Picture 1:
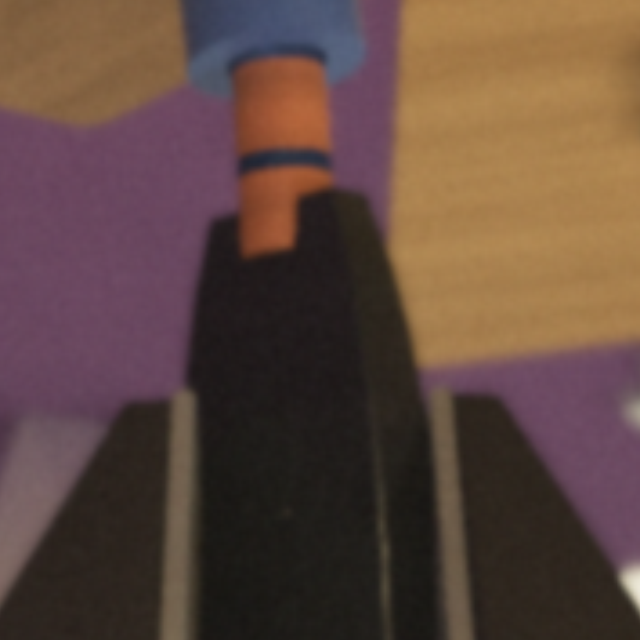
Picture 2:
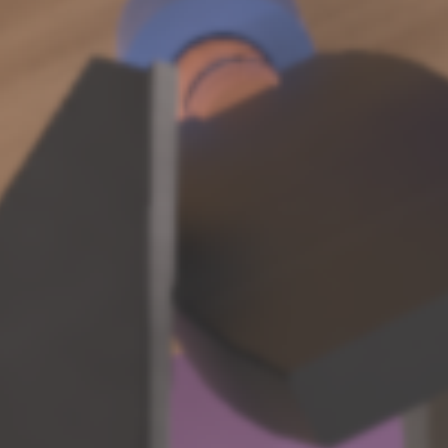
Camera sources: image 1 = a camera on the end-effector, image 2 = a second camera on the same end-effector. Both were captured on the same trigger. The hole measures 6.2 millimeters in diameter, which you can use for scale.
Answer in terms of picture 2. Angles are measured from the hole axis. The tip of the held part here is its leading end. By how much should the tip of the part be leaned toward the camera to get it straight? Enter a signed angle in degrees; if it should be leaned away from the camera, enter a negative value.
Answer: 3°
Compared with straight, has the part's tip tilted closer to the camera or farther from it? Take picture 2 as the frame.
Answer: Farther from the camera.
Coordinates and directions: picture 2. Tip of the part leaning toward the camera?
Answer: No
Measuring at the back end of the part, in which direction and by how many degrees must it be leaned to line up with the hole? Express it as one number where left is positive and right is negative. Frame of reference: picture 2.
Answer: +6°
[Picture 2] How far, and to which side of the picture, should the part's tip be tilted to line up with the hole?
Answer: 6° to the right
